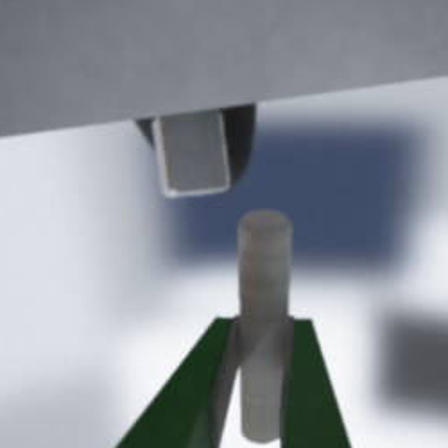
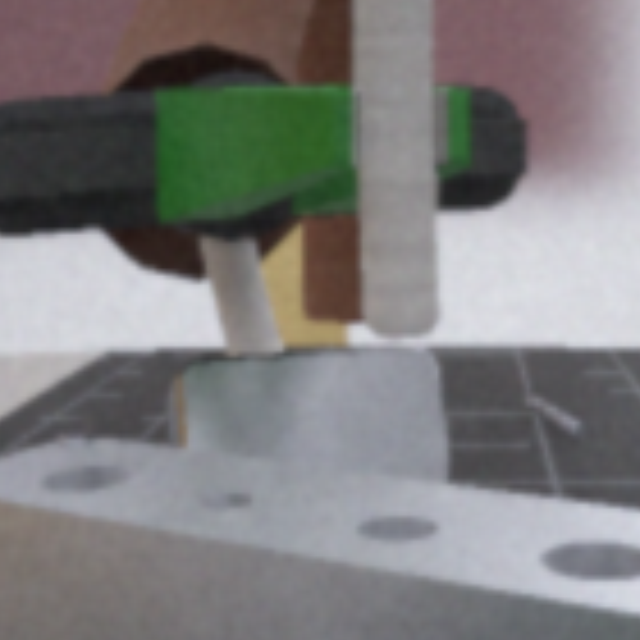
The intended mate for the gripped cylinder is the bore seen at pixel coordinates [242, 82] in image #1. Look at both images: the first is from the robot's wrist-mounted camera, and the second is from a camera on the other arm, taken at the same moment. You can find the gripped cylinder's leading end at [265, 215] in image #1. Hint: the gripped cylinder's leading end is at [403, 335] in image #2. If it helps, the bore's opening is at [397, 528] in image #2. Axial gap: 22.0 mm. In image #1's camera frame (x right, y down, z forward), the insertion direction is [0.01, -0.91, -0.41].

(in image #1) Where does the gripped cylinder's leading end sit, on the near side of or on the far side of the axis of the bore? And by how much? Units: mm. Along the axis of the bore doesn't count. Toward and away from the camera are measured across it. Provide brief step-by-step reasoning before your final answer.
Tip at [265, 215], bore at [242, 82]
Gap along the axis ≈ 22.0 mm
Pushed straight in, it lands at [260, 92]
Its miss has a component of 9.5 px to the near side
Scale that way ≈ 0.72 px/mm
Offset = 9.5 / 0.72 = 13.2 mm
Answer: 13.2 mm to the near side
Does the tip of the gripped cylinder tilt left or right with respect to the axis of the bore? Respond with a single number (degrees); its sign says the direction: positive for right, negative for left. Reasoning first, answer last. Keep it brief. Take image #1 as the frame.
Tip at [265, 215]
50 mm back along its center line: [262, 431]
If it were straight, that would be at [272, 427]
The difference has a component of 10.5 px left
At about 4.57 px/mm, that's 10.5 / 4.57 = 2.3 mm
Its tail end leans asin(2.3 / 50) = 3° that way, so its tip points right
Answer: 3
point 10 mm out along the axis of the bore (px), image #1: [244, 135]
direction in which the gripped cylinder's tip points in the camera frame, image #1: [0.05, -0.92, -0.38]
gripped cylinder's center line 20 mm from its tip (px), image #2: [397, 183]
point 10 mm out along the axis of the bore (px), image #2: [396, 450]
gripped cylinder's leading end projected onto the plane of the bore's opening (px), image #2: [404, 497]
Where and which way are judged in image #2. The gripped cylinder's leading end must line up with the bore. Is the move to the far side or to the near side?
near side
